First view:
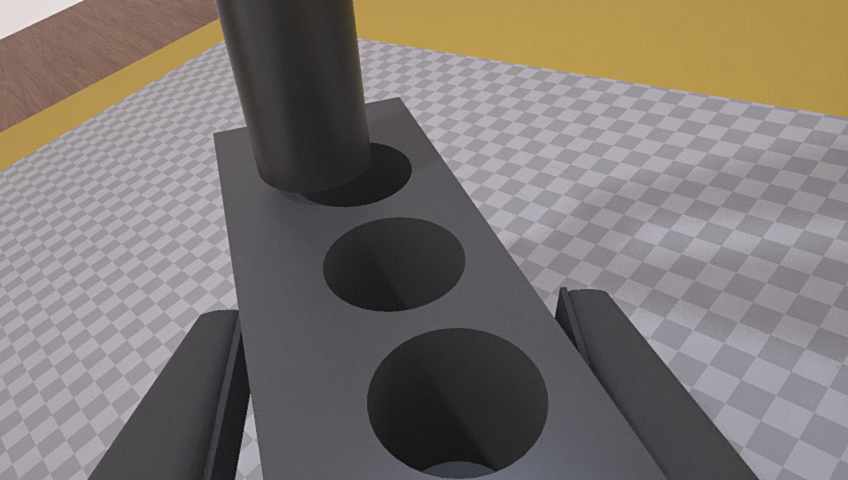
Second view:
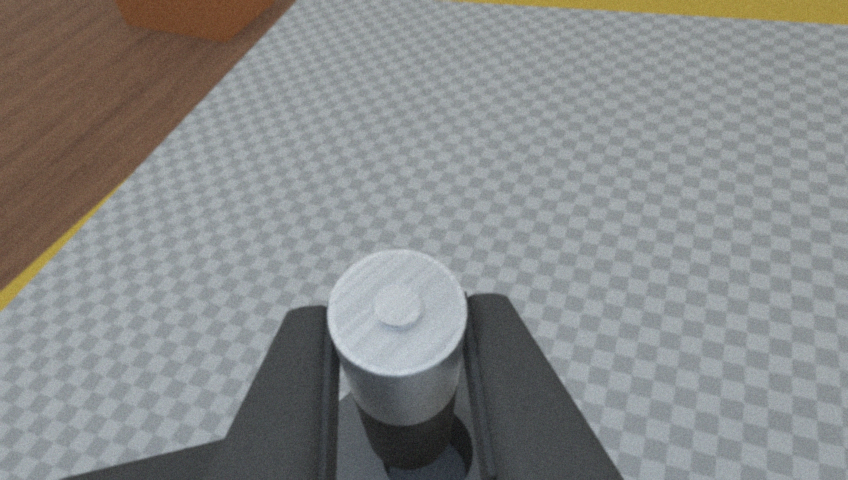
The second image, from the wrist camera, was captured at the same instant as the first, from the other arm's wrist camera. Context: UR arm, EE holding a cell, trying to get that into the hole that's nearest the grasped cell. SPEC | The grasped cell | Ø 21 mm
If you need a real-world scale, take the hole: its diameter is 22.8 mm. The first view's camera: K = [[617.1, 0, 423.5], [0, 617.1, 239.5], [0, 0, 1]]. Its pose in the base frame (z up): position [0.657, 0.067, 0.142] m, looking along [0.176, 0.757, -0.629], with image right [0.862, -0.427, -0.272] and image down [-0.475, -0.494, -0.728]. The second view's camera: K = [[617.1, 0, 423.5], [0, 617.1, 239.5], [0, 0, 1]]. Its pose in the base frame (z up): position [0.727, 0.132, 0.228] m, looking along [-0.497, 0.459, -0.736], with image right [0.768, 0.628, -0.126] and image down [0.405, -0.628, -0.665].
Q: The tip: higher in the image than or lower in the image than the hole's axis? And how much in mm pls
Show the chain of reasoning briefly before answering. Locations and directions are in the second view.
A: Tip at (409, 425), hole at (427, 450)
Gap along the axis ≈ 3.7 mm
Pushed straight in, it lands at (409, 429)
Its miss has a component of 20.8 px up in the image
Scale that way ≈ 4.09 px/mm
Offset = 20.8 / 4.09 = 5.1 mm
Answer: Higher, 5.1 mm
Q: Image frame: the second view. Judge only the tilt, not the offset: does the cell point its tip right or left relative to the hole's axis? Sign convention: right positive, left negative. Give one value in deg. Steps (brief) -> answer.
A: Tip at (409, 425)
50 mm back along its center line: (401, 354)
If it were straight, that would be at (401, 354)
The difference has a component of 0.0 px left
At about 5.63 px/mm, that's 0.0 / 5.63 = 0.0 mm
Its back end leans asin(0.0 / 50) = 0° that way
Answer: 0
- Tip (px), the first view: (315, 162)
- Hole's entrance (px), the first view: (353, 172)
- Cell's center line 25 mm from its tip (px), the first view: (290, 30)
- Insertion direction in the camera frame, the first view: [0.05, 0.77, 0.63]
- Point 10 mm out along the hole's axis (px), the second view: (427, 441)
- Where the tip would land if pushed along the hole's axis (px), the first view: (318, 178)
